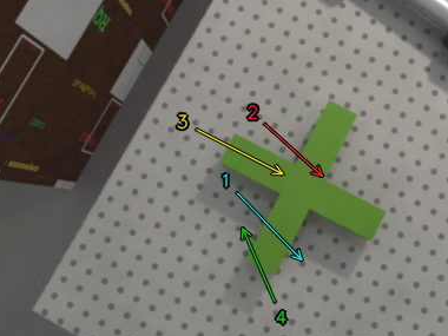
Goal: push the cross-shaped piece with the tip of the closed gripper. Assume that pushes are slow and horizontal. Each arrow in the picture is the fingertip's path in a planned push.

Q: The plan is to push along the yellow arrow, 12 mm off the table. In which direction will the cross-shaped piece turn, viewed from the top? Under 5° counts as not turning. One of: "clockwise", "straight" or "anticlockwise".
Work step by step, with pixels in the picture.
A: The push goes from [196, 129] to [282, 173].
In the picture, it goes mostly right.
The center of mass is at [301, 187].
The push's line passes through the center of mass.
Pushing right, through the center of mass, slides it with almost no turn.
Answer: straight
